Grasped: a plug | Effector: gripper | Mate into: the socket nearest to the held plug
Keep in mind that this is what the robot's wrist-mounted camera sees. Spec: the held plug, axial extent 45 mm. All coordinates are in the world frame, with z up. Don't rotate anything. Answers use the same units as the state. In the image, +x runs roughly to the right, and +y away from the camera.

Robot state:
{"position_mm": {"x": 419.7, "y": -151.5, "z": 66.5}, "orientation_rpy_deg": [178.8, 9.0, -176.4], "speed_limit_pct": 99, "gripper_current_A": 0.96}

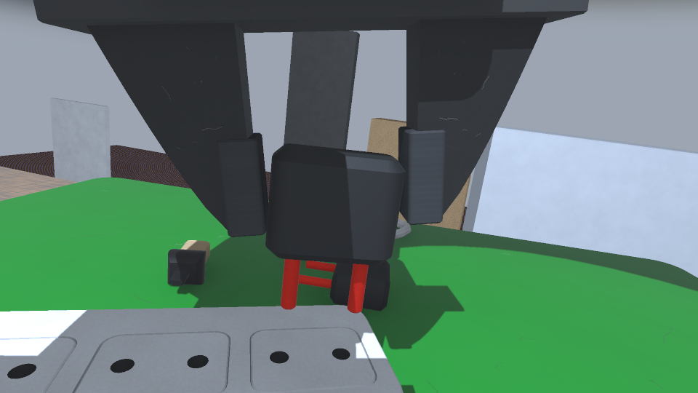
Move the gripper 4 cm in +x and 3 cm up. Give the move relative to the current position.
{"x": 40.0, "y": 0.0, "z": 30.0}
